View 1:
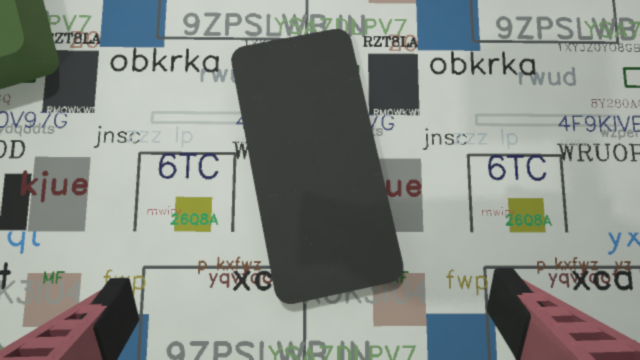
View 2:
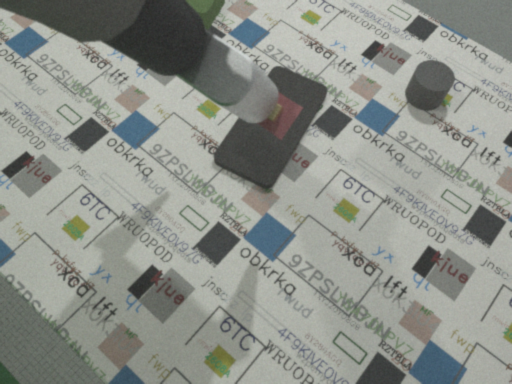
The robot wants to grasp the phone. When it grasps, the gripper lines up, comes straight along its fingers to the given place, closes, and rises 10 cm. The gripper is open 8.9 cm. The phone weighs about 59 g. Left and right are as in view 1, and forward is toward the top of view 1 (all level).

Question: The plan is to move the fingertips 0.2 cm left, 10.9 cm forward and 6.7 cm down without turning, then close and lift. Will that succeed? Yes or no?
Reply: No

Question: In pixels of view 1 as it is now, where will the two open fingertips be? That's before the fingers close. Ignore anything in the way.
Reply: (212, 26) and (406, 24)

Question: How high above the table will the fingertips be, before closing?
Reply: 3.9 cm
